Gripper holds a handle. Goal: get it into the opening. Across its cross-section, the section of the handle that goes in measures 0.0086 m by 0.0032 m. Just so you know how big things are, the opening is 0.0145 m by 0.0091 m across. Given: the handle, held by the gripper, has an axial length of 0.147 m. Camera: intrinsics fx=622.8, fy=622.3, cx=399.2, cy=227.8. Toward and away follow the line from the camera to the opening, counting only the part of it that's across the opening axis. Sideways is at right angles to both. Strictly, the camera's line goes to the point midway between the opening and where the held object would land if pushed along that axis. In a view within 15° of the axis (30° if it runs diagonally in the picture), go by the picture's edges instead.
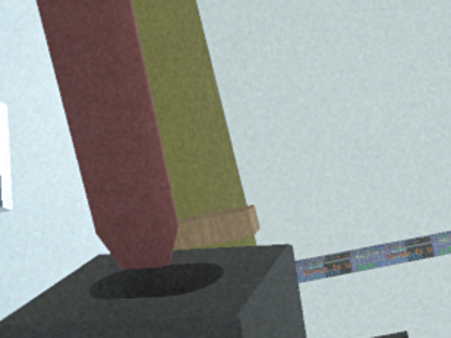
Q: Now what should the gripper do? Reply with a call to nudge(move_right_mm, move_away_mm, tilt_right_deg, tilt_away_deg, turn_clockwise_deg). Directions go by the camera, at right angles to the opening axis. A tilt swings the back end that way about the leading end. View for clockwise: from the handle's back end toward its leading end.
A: nudge(0.7, 1.7, 0, 0, 0)
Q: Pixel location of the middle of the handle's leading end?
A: (146, 264)
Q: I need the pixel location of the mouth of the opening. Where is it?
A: (157, 280)
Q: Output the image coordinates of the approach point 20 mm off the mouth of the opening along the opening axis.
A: (114, 94)
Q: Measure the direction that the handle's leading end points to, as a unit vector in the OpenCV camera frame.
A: [0.09, 0.94, 0.32]
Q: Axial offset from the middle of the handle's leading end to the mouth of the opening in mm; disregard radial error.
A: 3 mm
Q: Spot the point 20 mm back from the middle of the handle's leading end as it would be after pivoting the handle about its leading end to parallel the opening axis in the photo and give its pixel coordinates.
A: (100, 69)
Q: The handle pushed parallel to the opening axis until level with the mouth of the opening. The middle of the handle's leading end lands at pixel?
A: (151, 286)
